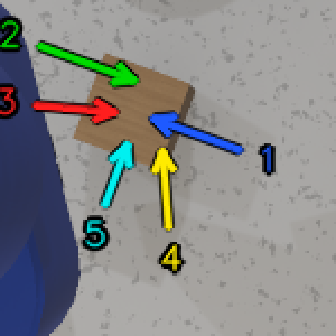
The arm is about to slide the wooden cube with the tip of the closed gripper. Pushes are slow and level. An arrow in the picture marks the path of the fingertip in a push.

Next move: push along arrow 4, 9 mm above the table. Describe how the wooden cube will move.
It slides, and turns counterclockwise by about 25° (seen from above).

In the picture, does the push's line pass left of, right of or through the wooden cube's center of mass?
Right of it

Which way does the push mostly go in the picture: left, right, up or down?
up

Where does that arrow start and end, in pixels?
From [168, 226] to [162, 152]
